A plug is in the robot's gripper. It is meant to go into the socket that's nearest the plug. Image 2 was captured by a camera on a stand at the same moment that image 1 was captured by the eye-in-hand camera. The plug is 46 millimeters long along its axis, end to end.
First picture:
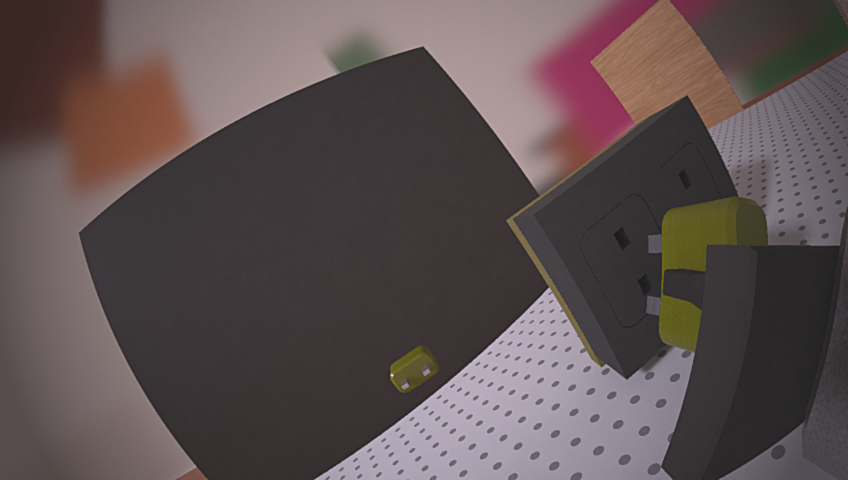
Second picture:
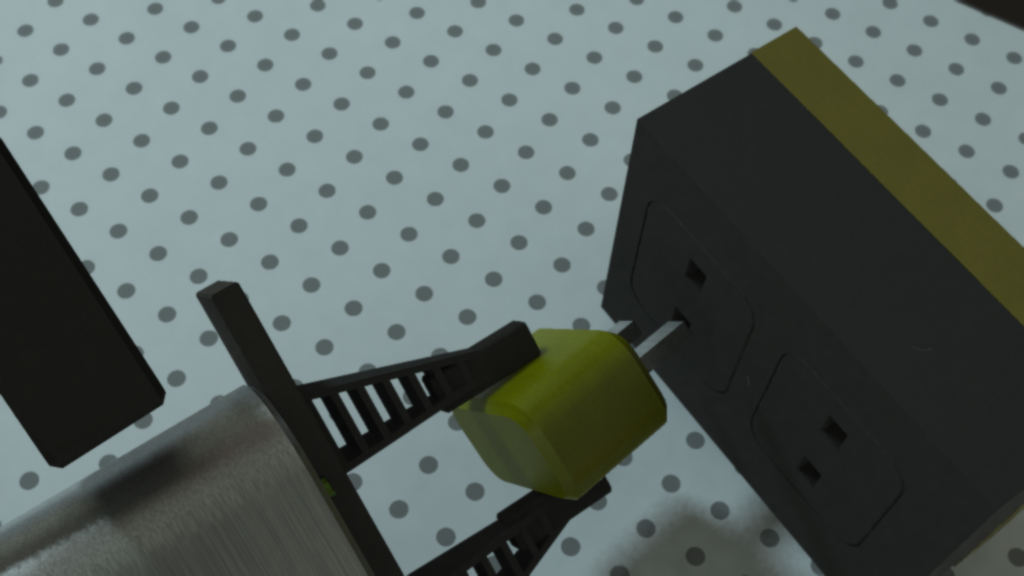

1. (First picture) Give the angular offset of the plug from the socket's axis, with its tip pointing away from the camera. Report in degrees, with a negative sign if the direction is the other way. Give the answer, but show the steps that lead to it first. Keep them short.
Tip at (651, 274)
10 mm back along its center line: (669, 275)
If it were straight, that would be at (667, 277)
The difference has a component of 1.7 px away from the camera
At about 1.96 px/mm, that's 1.7 / 1.96 = 0.9 mm
Its tail end leans asin(0.9 / 10) = 5° that way, so its tip points towards the camera
Answer: -5
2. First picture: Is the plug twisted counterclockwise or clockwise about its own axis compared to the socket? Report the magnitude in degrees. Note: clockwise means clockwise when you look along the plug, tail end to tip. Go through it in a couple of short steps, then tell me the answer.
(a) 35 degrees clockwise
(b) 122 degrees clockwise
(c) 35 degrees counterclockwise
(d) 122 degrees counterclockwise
Across its tip, its midline runs from (649, 312) to (650, 235)
Matched to the socket, that would run from (663, 303) to (635, 242)
So it's rolled about 35° clockwise
Answer: a
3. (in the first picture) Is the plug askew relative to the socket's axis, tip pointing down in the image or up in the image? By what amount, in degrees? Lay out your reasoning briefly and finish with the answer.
Tip at (651, 274)
10 mm back along its center line: (669, 275)
If it were straight, that would be at (667, 277)
The difference has a component of 2.2 px up in the image
At about 2.92 px/mm, that's 2.2 / 2.92 = 0.8 mm
Its tail end leans asin(0.8 / 10) = 5° that way, so its tip points down in the image
Answer: down, 5 degrees
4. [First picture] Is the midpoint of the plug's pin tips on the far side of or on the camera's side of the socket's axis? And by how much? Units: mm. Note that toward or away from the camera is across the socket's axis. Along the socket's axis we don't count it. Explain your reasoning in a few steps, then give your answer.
The first picture: tip at (651, 274), socket at (635, 261)
The second picture: tip at (656, 327), socket at (688, 300)
Let g be the gap along the axis, d the offset away from the first picture's camera, and s the offset downward in the first picture
s ≈ 3.6 mm
In the first picture it looks 7.0 mm out along the axis: 0.59 g + 0.81 d - 0.02 s = 7.0
In the second picture it looks 9.3 mm out along the axis: 0.91 g + 0.17 d + 0.37 s = 9.3
Solving: g = 8.2 mm, d = 2.7 mm
Answer: far side, 2.7 mm
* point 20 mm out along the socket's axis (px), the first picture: (666, 266)
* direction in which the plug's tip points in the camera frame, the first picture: [-0.05, 0.05, 1.00]
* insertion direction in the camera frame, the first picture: [0.04, -0.01, 1.00]
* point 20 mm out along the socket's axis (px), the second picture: (618, 345)
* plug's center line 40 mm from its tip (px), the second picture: (525, 434)
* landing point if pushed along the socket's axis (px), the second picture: (683, 309)
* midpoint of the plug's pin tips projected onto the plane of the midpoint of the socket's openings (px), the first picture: (639, 272)
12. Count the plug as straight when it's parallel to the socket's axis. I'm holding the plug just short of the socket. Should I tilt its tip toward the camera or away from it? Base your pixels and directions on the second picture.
Toward the camera.
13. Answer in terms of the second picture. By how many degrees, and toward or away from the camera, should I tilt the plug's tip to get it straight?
2 degrees, toward the camera.
